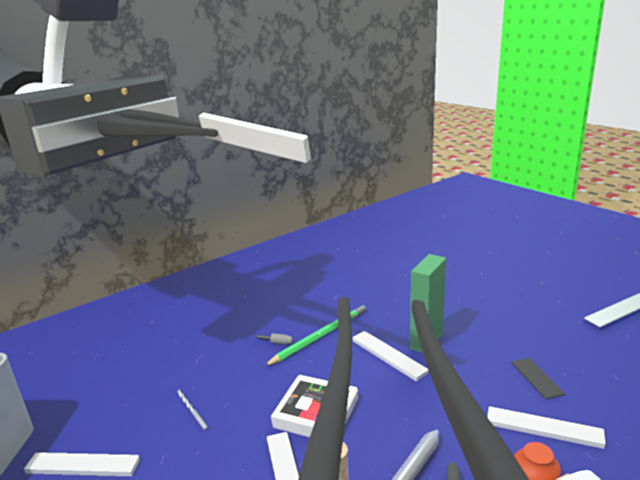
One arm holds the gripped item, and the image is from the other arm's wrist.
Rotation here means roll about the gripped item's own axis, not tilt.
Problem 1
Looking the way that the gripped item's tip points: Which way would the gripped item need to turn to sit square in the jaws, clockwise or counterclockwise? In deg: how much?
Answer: counterclockwise, 14.9°
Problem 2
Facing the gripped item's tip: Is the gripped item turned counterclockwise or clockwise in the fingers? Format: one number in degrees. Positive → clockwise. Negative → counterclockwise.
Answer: -14.9
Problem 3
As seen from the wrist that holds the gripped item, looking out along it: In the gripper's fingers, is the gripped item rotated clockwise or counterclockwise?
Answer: clockwise
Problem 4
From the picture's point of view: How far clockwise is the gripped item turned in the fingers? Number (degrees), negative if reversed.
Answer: -14.9
